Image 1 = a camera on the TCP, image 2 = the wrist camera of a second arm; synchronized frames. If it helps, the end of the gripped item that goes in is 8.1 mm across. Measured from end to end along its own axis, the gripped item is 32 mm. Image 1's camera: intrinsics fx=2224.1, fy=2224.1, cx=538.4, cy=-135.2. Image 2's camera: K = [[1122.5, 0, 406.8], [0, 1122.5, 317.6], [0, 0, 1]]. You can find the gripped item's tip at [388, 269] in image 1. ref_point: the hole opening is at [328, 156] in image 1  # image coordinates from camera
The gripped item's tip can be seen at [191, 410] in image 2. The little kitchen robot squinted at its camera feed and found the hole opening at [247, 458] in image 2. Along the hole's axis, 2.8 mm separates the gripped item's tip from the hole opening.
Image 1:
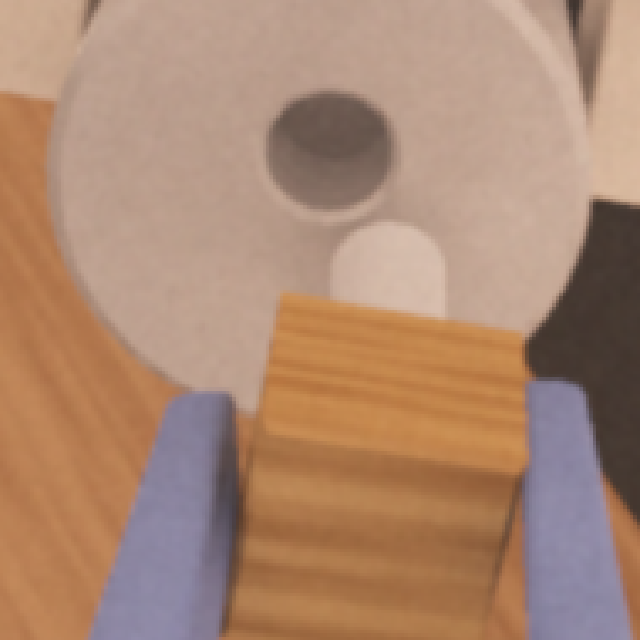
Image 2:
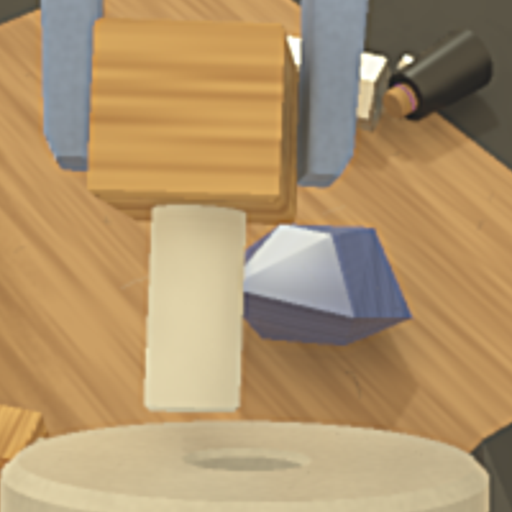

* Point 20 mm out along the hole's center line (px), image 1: [313, 277]
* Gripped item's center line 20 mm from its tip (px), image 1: [378, 435]
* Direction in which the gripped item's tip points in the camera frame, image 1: [-0.03, -0.35, 0.94]
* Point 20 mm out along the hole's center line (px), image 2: [254, 210]
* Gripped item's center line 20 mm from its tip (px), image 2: [200, 180]
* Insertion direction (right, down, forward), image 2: [-0.04, 1.00, 0.05]
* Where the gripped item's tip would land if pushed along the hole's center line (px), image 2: [191, 443]
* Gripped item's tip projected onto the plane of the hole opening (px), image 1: [389, 252]
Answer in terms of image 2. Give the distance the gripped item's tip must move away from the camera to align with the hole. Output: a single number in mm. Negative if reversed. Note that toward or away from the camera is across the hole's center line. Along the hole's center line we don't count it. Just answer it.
-7.3
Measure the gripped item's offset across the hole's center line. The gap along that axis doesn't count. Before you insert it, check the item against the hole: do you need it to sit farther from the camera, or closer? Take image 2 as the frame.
Closer
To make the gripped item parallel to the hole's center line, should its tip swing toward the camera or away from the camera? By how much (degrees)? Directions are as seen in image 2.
6 degrees away
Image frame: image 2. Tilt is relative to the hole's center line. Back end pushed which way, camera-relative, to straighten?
Toward the camera.
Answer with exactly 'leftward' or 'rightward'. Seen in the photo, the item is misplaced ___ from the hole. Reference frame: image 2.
leftward
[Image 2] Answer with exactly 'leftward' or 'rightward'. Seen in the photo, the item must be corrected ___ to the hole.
rightward
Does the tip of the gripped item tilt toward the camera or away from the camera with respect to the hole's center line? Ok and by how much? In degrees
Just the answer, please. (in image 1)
6 degrees toward
